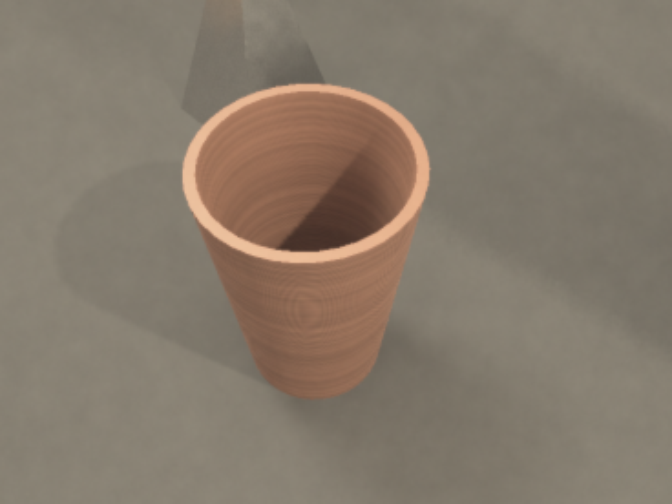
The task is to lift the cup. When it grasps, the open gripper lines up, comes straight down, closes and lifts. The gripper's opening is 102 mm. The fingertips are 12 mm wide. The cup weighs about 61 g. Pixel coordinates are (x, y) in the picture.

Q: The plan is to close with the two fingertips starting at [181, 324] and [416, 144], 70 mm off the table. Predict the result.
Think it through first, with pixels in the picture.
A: Way in: clear.
The fingers overlap it by 28 mm from their tips.
Width at the pads: 69 mm
Once gripped, the pads press on it head-on.
Weight: about 61 g
Center of mass: [311, 269], 2 mm horizontally from the middle of where it's gripped
The pads can hold that.
Answer: It's held firmly, and lifts cleanly.
